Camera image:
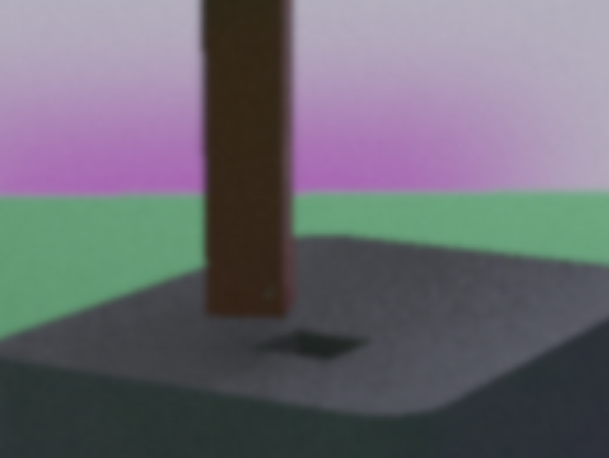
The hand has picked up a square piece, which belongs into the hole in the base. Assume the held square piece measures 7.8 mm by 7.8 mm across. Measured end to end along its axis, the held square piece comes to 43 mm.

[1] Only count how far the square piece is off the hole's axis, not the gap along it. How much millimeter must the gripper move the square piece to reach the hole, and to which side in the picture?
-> 6.1 mm to the right

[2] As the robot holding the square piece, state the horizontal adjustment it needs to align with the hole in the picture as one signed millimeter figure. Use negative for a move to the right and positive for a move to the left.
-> -6.1 mm
